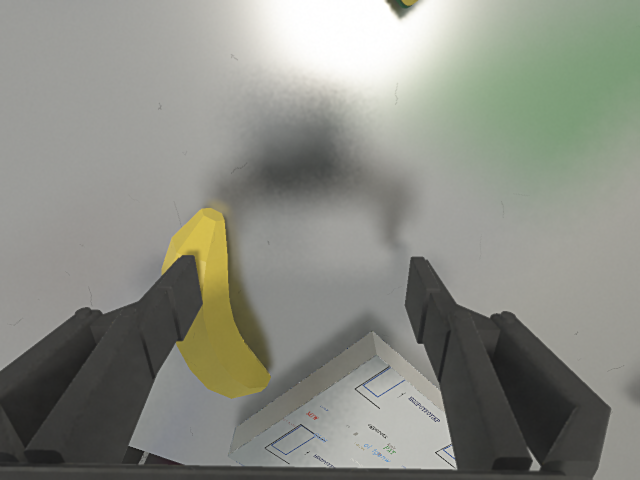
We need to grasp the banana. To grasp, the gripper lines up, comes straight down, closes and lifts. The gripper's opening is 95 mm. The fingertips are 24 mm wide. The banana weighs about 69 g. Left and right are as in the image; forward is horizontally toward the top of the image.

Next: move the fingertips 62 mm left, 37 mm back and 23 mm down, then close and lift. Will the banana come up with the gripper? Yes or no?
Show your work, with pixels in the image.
Open fingertips: [112, 313] and [280, 314]
Their height above the table: 8 mm
Way in: clear.
The fingers overlap it by 23 mm from their tips.
Width at the pads: 37 mm
Once gripped, the pads press on it head-on.
Weight: about 69 g
Center of mass: [210, 321], 4 mm horizontally from the middle of where it's gripped
The pads can hold that.
Answer: Yes
